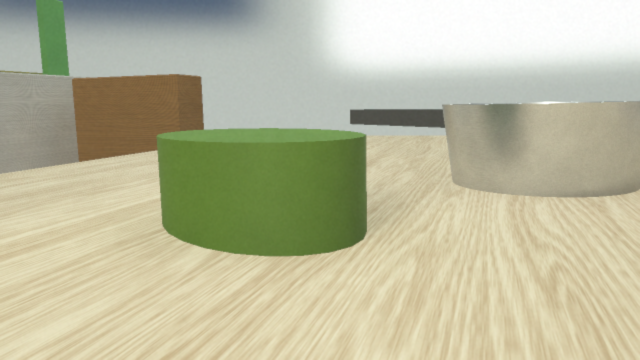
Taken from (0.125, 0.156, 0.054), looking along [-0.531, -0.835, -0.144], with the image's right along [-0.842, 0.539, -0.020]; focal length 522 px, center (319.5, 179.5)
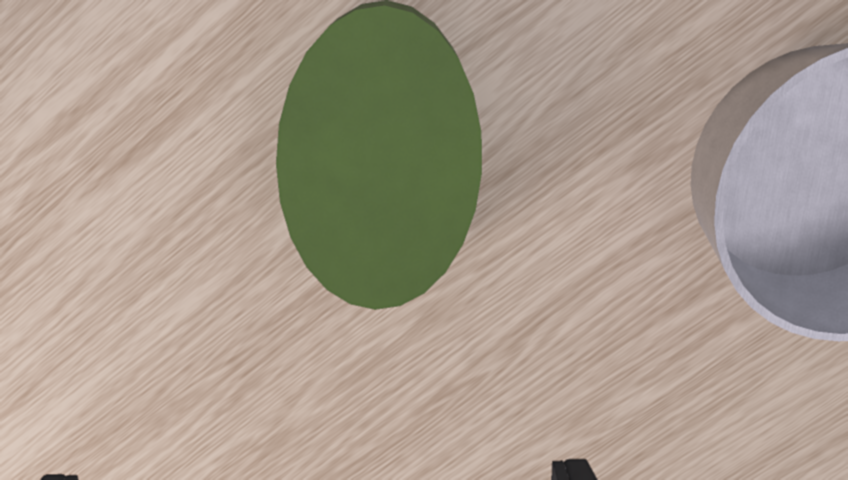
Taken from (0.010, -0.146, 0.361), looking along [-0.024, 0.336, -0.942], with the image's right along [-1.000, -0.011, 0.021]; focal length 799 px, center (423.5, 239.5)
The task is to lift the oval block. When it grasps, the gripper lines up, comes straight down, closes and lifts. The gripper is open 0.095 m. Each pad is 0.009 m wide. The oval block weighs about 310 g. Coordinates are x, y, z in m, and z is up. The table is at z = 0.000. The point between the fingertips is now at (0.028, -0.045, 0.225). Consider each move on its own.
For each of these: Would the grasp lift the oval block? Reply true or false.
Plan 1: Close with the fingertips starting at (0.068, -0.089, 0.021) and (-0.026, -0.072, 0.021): true
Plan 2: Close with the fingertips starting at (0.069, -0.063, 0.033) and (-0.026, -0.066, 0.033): true
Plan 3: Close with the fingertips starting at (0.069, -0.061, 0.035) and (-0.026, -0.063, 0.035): true
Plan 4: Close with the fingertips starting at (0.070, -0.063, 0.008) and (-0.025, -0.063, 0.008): true
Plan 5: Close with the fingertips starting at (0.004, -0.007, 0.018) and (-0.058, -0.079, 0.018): false
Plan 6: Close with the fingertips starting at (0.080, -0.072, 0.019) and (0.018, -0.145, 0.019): false
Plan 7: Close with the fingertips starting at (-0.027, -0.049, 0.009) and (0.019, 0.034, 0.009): false
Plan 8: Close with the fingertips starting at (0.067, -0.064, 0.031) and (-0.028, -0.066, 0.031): true
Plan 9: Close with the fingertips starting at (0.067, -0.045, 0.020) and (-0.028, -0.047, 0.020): true
